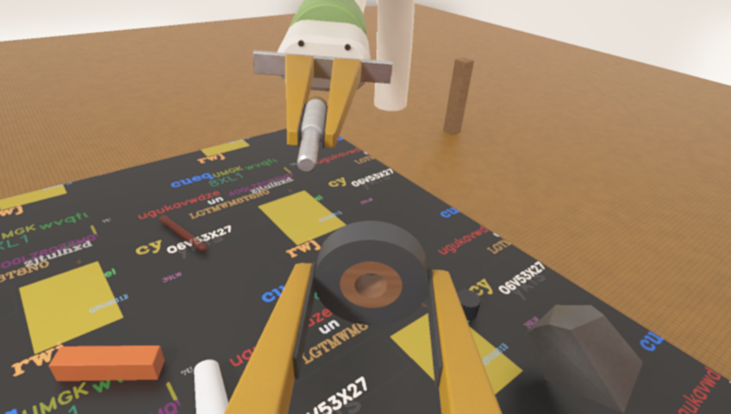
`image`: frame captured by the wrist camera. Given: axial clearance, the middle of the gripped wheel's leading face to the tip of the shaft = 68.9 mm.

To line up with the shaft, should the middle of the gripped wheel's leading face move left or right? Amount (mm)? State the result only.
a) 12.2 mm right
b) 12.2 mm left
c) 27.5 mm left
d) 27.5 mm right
c
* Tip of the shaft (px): (306, 164)
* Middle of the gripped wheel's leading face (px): (372, 263)
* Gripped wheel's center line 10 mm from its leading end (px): (371, 284)
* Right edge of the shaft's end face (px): (313, 165)
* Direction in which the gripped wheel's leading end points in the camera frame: [0.05, -0.55, 0.84]
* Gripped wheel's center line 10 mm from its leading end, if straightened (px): (373, 284)
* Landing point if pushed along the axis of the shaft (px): (366, 165)
